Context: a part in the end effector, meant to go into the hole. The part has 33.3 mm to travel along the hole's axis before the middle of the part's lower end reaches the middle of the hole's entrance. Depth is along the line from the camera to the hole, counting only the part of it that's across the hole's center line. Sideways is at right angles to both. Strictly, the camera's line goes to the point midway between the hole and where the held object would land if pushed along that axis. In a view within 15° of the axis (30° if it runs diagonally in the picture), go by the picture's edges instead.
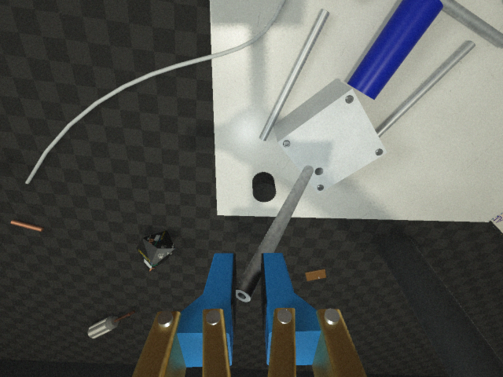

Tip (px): (308, 169)
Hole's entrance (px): (319, 171)
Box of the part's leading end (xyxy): [303, 165, 313, 174]
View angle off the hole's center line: 33°
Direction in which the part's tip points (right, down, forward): [0.41, -0.51, 0.76]
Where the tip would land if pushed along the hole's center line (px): (300, 151)
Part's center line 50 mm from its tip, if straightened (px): (326, 210)

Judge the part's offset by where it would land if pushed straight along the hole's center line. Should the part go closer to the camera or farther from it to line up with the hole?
Farther

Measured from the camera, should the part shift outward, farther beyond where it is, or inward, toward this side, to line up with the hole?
Outward

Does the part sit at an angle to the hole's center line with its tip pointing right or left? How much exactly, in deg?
Right, 22°
